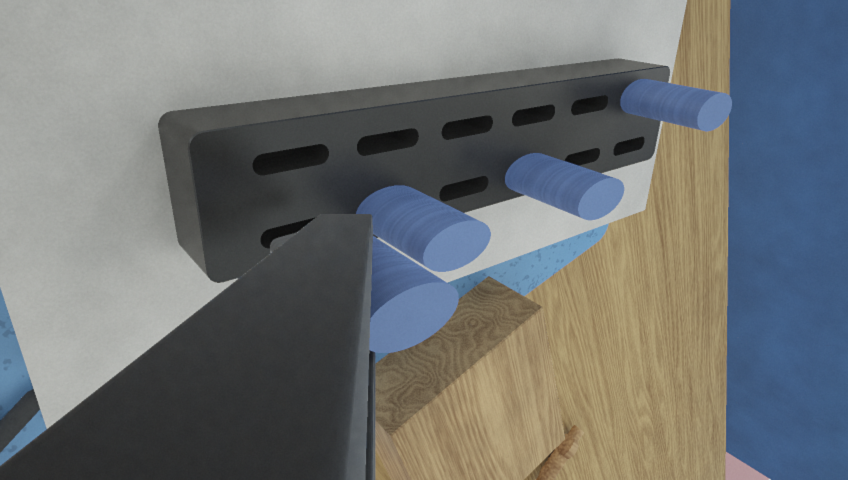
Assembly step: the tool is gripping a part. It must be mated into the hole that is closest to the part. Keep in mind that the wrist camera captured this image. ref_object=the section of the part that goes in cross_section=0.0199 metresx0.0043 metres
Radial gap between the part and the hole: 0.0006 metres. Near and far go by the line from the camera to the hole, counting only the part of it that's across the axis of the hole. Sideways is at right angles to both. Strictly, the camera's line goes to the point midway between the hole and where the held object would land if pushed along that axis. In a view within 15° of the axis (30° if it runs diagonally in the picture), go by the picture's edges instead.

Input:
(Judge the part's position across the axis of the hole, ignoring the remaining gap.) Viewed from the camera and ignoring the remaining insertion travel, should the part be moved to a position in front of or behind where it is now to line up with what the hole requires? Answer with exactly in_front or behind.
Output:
behind
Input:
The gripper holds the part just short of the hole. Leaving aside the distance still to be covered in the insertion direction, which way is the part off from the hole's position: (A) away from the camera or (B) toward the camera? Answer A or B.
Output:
B
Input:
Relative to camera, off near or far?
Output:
Near
